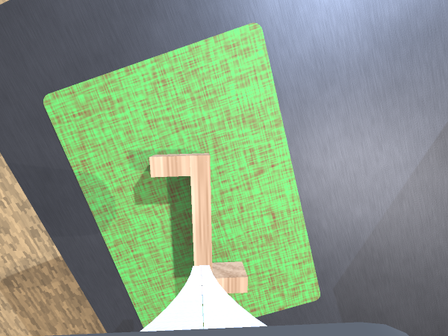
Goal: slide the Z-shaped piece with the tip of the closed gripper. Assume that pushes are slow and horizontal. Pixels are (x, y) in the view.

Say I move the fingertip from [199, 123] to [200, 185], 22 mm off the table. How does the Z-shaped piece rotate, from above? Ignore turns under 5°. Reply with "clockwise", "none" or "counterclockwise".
none
